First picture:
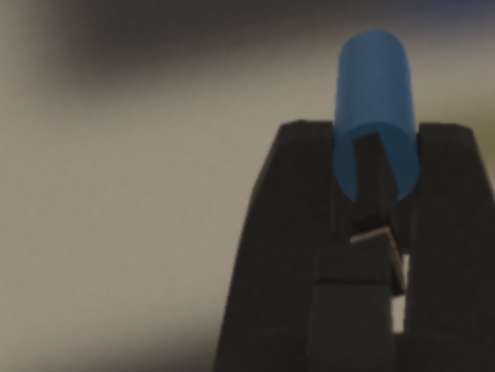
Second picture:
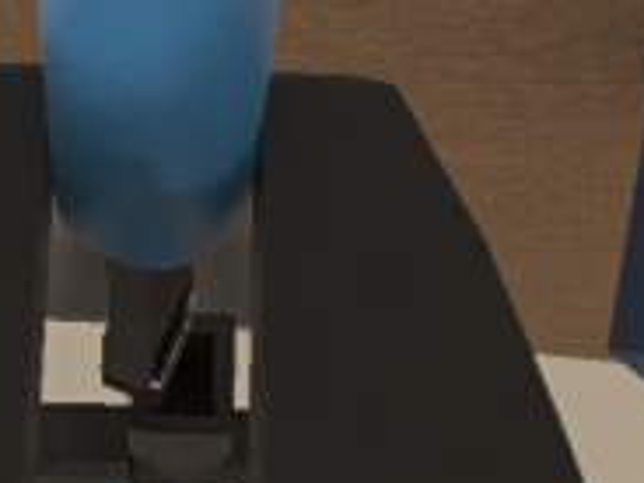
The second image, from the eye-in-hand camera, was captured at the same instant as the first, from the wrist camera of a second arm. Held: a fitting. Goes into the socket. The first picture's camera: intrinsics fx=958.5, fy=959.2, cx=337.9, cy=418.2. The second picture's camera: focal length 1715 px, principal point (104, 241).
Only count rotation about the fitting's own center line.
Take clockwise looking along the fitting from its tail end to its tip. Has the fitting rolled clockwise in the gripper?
yes
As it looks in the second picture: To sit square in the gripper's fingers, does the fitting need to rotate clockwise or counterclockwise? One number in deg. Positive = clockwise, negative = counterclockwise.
-21
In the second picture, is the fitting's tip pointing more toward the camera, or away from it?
away
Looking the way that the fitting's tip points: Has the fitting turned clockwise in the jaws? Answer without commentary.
yes
